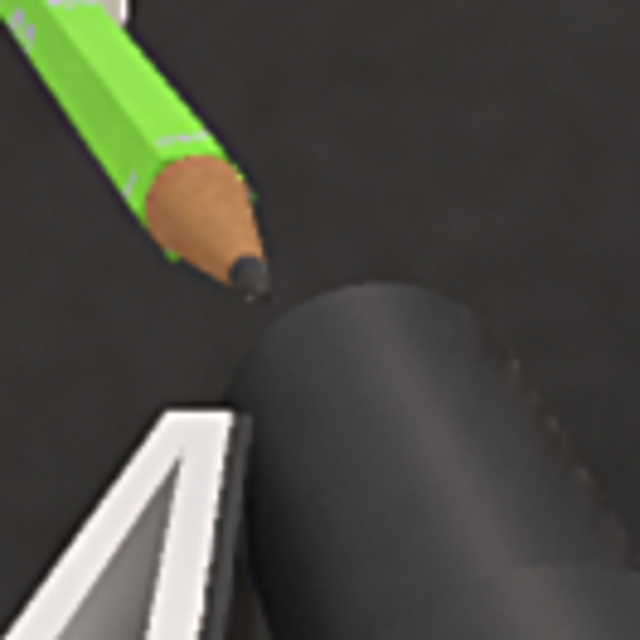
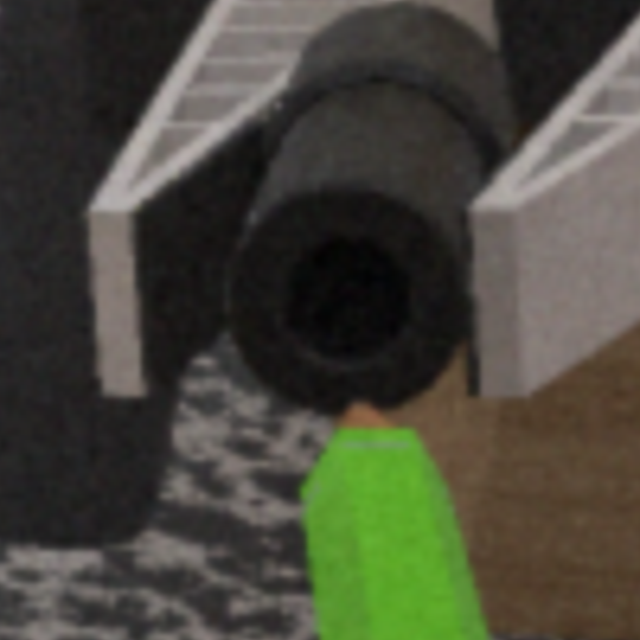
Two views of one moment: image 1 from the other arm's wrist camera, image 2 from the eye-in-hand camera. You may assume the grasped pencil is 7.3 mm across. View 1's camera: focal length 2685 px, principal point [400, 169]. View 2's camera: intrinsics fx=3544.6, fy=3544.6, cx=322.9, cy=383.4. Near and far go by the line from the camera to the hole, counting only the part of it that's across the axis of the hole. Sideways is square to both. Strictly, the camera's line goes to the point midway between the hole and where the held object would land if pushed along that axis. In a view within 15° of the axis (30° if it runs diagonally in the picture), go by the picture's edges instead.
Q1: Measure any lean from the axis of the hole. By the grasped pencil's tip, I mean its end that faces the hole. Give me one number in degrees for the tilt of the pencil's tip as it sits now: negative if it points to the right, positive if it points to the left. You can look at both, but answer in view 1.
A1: -6°

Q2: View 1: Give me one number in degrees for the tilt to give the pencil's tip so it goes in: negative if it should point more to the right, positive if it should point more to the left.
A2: +6°

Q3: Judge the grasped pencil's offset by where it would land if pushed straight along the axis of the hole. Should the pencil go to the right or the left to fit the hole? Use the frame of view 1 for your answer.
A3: It should go to the right.

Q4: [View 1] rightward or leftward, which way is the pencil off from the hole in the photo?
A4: leftward

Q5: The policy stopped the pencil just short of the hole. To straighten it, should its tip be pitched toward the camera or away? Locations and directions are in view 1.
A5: Its tip should be pitched toward the camera.

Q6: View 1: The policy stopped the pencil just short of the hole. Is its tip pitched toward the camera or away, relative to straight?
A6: Its tip is pitched away from the camera.
